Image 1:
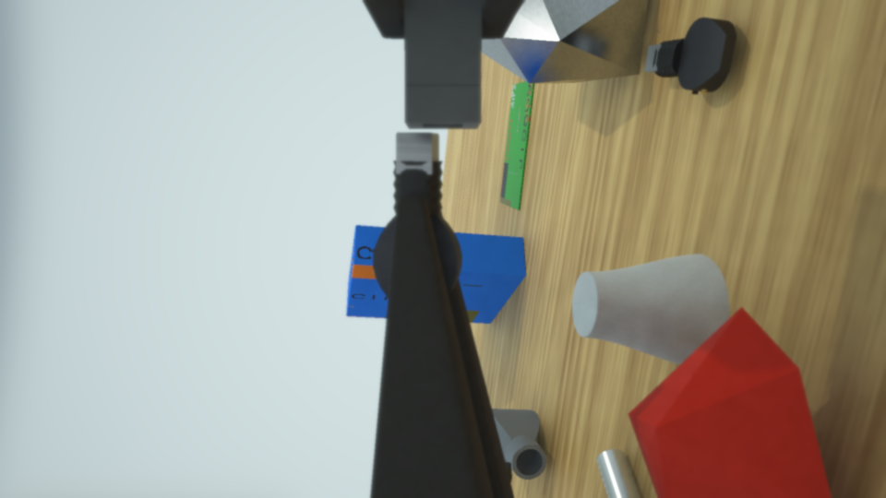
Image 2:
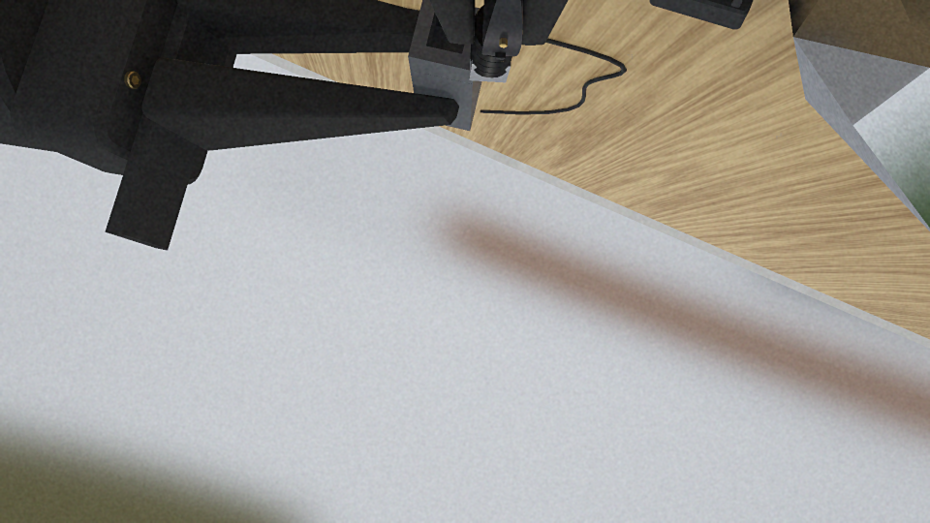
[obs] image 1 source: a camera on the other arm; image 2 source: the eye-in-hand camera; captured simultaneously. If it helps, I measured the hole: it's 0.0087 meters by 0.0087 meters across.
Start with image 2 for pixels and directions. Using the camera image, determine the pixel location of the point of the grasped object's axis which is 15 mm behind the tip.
(494, 35)
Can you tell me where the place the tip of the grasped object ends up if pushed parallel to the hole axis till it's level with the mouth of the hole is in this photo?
(487, 66)
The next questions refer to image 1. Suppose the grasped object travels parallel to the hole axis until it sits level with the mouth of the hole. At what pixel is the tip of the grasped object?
(418, 130)
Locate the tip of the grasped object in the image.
(418, 133)
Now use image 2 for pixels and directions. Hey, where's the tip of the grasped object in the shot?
(488, 64)
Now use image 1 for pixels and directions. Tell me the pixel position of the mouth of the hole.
(442, 126)
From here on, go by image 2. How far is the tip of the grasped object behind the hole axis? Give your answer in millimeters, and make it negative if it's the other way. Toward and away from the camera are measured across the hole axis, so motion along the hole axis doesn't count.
-7.9
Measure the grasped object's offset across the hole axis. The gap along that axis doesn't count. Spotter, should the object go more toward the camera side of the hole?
No
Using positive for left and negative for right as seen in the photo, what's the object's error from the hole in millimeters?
-9.5 mm
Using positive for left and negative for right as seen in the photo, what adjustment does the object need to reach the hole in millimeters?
+9.5 mm
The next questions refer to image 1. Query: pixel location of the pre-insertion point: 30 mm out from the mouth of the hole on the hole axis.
(442, 262)
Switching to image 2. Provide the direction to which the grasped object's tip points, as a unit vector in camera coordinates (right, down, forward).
[-0.06, 0.13, 0.99]
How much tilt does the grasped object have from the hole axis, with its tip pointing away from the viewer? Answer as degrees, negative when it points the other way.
1
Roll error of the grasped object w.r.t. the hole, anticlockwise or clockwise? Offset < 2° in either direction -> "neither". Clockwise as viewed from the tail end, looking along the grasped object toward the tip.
Anticlockwise
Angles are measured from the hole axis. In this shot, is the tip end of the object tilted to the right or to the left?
It's tilted to the left.
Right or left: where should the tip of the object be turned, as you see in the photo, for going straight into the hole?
right
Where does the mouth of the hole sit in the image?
(448, 33)
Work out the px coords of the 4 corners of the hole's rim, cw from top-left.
(434, 12), (470, 20), (462, 54), (425, 45)
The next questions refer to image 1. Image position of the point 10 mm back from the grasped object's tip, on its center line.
(418, 175)
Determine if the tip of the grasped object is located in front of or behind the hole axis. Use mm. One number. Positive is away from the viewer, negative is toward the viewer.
11.0
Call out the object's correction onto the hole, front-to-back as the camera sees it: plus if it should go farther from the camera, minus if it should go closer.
-11.0 mm
